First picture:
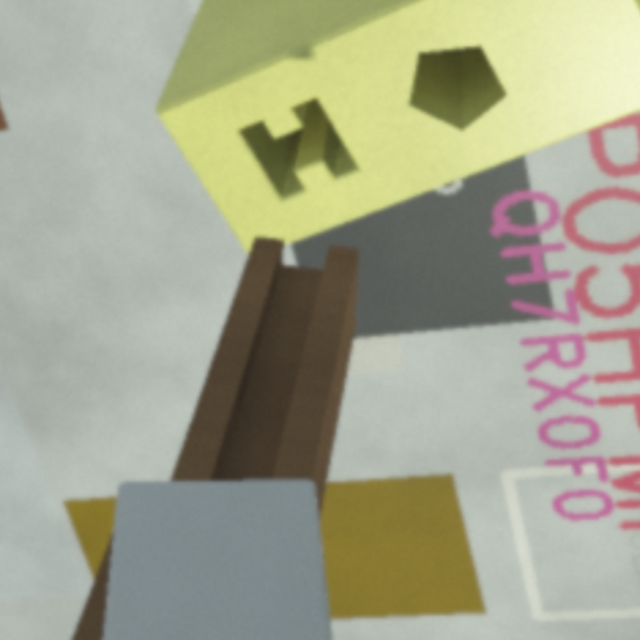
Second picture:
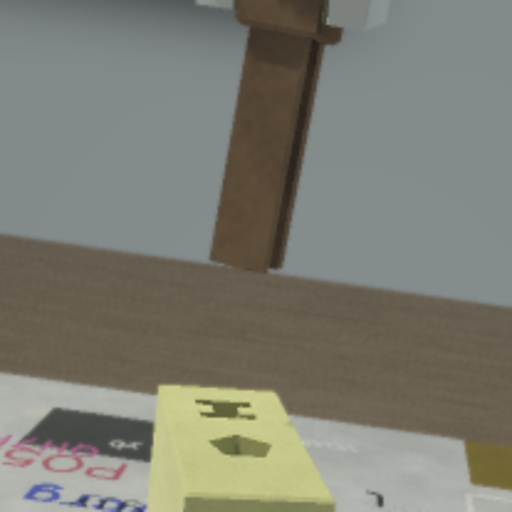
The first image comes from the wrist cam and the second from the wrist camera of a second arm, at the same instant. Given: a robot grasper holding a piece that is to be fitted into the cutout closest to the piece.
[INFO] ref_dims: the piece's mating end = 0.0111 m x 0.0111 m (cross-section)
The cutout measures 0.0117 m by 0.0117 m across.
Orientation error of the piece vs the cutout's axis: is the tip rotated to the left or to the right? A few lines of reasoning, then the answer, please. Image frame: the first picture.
Tip at (305, 284)
20 mm back along its center line: (273, 406)
If it were straight, that would be at (282, 416)
The difference has a component of 10.5 px to the left
At about 10.74 px/mm, that's 10.5 / 10.74 = 1.0 mm
Its rear end leans asin(1.0 / 20) = 3° that way, so its tip points to the right
Answer: Right
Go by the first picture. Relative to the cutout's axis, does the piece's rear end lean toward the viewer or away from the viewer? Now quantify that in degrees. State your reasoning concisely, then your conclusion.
Tip at (305, 284)
20 mm back along its center line: (273, 406)
If it were straight, that would be at (282, 416)
The difference has a component of 8.0 px toward the viewer
At about 8.13 px/mm, that's 8.0 / 8.13 = 1.0 mm
Its rear end leans asin(1.0 / 20) = 3° that way, so its tip points away from the viewer
Answer: Toward, 3 degrees
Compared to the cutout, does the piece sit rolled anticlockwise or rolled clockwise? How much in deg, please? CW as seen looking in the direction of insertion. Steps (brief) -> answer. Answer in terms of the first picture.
Across its tip, its midline runs from (254, 278) to (356, 291)
Matched to the cutout, that would run from (260, 300) to (351, 268)
So it's rolled about 30° clockwise
Answer: Clockwise, 30 degrees
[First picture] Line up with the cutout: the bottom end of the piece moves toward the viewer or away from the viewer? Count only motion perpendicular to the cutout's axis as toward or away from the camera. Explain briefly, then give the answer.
The first picture: tip at (305, 284), cutout at (298, 150)
The second picture: tip at (246, 265), cutout at (226, 408)
Let g be the gap along the axis, d the offset away from the first picture's camera, and s the offset to the right in the first picture
s ≈ 3.9 mm
In the first picture it looks 13.9 mm out along the axis: 0.53 g + 0.85 d - 0.02 s = 13.9
In the second picture it looks 28.0 mm out along the axis: 0.95 g + 0.14 d - 0.26 s = 28.0
Solving: g = 31.0 mm, d = -2.9 mm
Answer: Away
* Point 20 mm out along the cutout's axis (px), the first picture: (278, 239)
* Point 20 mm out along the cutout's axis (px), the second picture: (237, 314)
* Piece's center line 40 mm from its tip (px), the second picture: (284, 55)
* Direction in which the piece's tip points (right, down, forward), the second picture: [-0.20, 0.95, 0.24]
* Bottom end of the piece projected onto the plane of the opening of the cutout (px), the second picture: (228, 416)
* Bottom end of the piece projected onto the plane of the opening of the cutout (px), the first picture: (331, 137)
